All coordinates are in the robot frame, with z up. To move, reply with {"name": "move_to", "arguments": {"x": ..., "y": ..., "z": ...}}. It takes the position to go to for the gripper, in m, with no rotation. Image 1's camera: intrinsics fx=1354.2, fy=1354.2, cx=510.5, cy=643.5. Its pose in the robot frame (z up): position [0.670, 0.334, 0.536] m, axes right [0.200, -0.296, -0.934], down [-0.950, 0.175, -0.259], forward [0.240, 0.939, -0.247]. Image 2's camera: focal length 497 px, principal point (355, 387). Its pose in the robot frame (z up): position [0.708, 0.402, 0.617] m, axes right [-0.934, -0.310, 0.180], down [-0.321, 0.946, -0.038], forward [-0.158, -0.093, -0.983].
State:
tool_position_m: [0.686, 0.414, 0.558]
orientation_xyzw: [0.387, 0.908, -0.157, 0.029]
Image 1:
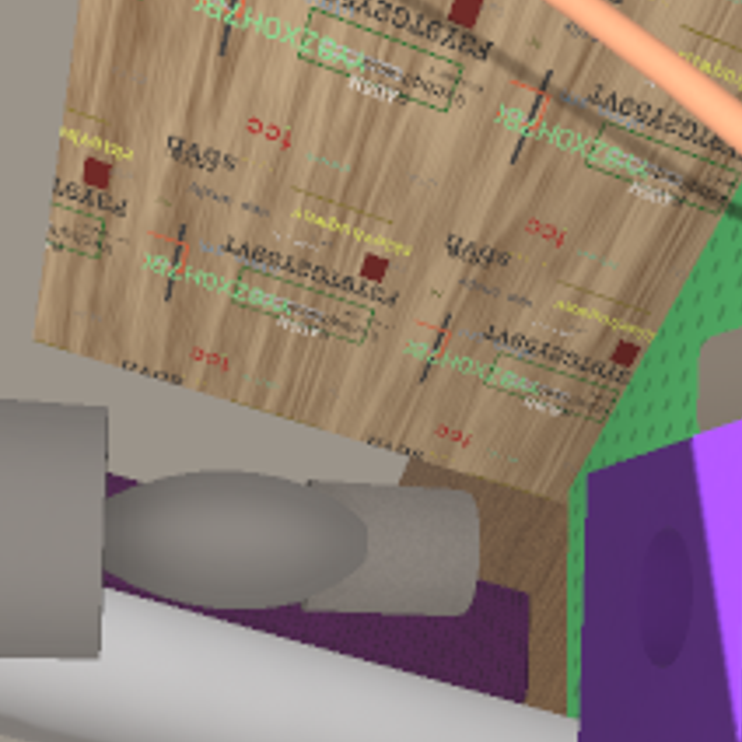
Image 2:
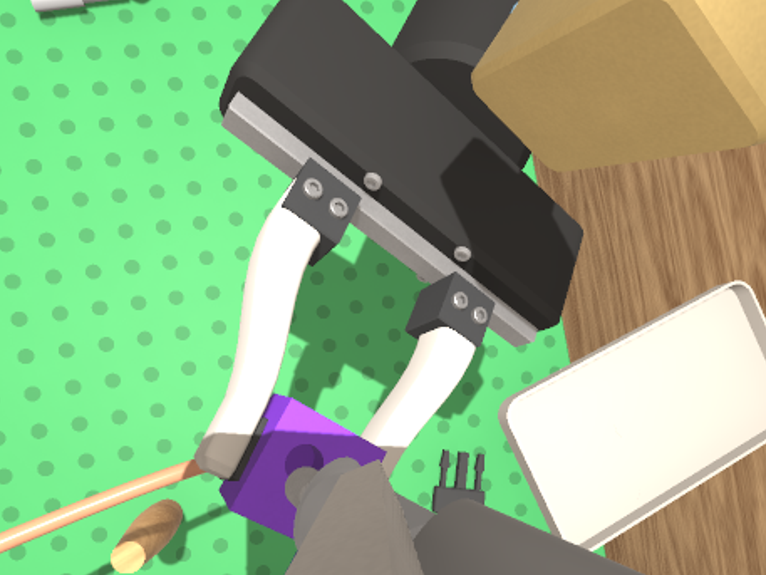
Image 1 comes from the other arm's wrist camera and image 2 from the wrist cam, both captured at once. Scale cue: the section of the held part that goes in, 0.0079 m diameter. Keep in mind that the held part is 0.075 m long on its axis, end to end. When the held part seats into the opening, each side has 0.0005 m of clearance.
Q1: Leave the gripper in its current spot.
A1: {"name": "move_to", "arguments": {"x": 0.686, "y": 0.414, "z": 0.558}}

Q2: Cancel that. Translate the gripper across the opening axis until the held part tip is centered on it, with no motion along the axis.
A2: {"name": "move_to", "arguments": {"x": 0.683, "y": 0.411, "z": 0.557}}
